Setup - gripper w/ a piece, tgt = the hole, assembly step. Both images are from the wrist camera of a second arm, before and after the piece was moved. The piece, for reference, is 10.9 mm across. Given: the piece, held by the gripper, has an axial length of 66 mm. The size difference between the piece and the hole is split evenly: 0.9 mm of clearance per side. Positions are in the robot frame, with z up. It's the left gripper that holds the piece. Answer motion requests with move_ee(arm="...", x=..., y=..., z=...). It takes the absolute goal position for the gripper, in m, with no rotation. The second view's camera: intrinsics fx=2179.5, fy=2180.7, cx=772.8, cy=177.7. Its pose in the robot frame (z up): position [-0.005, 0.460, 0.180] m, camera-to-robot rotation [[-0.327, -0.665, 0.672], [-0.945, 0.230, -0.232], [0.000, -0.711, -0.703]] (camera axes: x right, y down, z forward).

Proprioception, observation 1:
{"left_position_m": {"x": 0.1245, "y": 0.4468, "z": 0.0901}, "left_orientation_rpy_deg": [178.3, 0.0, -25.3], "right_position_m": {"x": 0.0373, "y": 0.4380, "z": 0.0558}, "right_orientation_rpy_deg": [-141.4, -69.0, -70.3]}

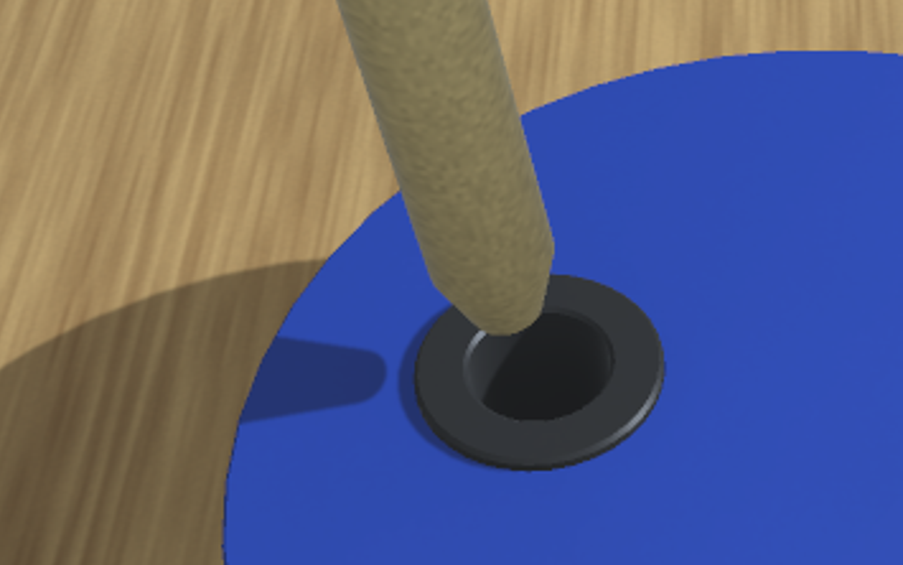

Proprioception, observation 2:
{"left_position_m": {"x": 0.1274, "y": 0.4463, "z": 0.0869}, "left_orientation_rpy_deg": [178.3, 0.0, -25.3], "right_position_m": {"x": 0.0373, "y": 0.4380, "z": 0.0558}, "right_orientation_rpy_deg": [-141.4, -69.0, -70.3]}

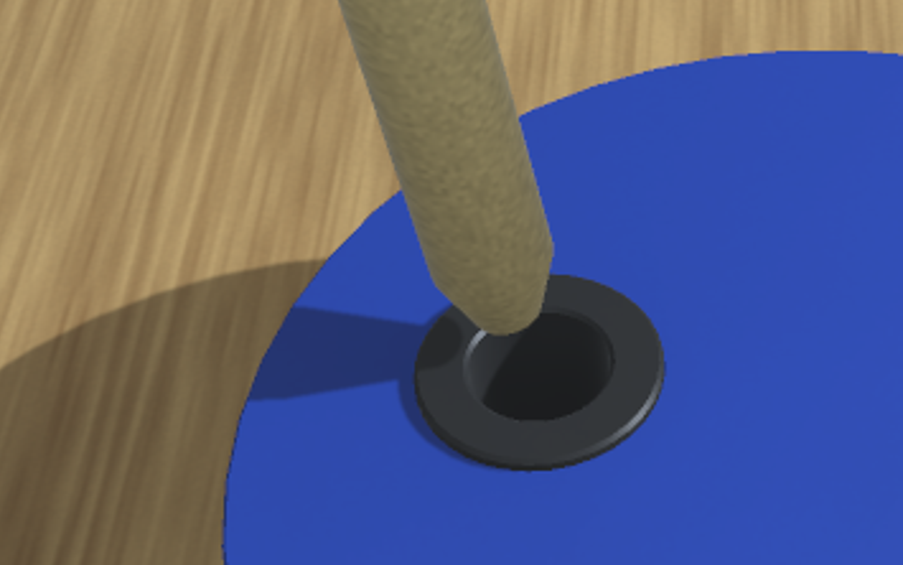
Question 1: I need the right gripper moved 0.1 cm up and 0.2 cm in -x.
move_ee(arm="right", x=0.0353, y=0.4380, z=0.0568)
